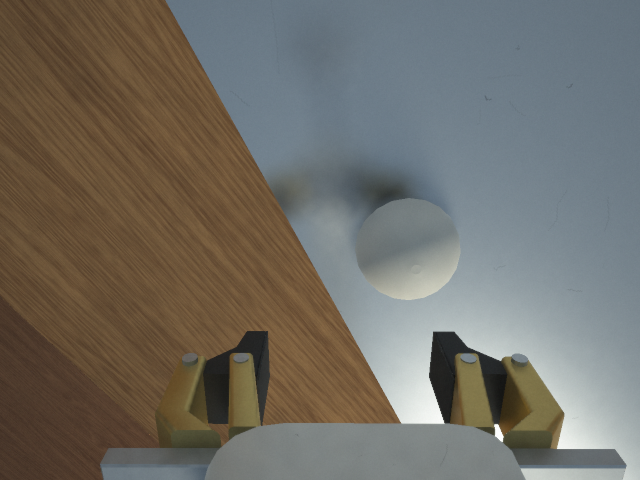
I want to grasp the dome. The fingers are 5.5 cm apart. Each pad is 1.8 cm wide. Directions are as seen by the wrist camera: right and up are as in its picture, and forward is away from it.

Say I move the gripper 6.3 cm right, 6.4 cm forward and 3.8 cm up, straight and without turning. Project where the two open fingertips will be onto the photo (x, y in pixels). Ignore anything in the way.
(417, 240) and (534, 240)

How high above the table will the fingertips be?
0.8 cm

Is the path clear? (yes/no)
no

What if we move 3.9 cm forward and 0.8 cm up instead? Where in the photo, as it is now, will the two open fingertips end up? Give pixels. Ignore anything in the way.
(277, 314) and (408, 314)

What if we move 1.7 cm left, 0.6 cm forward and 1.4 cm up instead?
(221, 309) and (377, 310)
